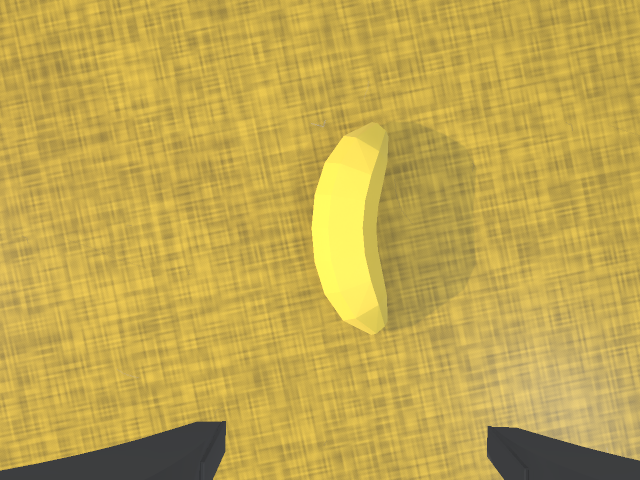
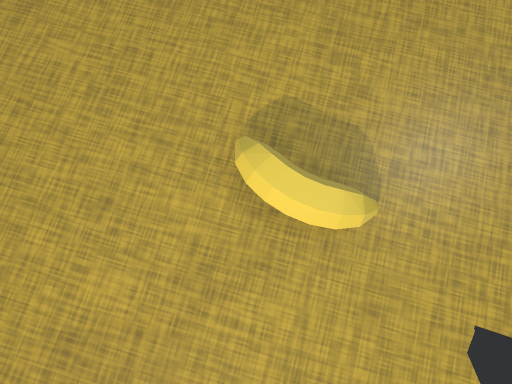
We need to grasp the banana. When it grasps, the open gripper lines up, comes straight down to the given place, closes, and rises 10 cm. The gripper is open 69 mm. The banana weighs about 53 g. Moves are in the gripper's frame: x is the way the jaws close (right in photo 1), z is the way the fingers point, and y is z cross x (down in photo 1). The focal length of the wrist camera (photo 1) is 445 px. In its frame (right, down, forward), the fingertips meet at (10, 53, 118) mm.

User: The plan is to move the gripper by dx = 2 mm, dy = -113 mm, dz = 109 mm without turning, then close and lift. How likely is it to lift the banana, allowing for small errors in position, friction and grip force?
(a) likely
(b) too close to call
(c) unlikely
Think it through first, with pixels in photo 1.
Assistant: Open fingertips: (279, 118) and (415, 120)
Their height above the table: 11 mm
Way in: clear.
The fingers overlap it by 1 mm from their tips.
They only catch its edge, so the first finger pushes it aside.
Answer: c

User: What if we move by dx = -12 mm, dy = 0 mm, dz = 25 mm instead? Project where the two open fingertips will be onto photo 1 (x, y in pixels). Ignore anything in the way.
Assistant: (204, 400) and (420, 404)

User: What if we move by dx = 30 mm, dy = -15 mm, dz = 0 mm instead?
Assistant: (341, 383) and (603, 388)

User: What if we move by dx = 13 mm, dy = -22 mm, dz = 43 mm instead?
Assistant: (287, 323) and (479, 326)

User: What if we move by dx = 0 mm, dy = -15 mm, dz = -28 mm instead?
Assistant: (196, 423) and (541, 429)

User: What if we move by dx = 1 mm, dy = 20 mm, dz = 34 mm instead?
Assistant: (250, 450) and (452, 454)

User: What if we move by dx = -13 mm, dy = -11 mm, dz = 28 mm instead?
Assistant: (205, 364) and (416, 368)

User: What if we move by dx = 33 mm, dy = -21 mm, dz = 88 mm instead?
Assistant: (338, 306) and (488, 309)
